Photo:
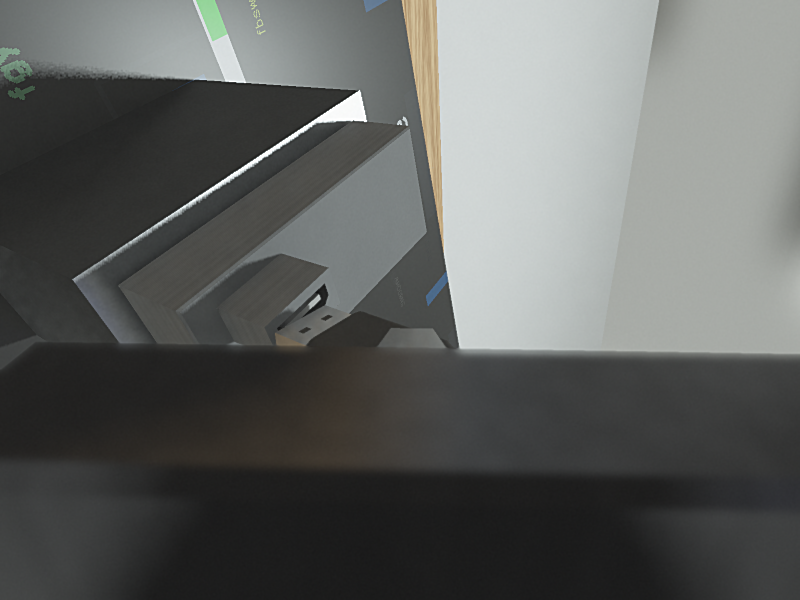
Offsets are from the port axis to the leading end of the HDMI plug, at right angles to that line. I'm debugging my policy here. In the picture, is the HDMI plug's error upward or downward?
Downward
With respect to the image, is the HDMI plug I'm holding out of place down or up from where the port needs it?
down
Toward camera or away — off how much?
1 mm toward the camera.
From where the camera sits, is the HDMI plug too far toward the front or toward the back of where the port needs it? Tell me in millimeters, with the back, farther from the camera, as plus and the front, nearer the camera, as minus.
-1 mm
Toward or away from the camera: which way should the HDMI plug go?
Away from the camera
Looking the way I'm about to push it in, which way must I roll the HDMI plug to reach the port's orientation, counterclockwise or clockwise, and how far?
Counterclockwise, 17°.
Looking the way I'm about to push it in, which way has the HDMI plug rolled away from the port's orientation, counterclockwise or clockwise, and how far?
Clockwise, 17°.
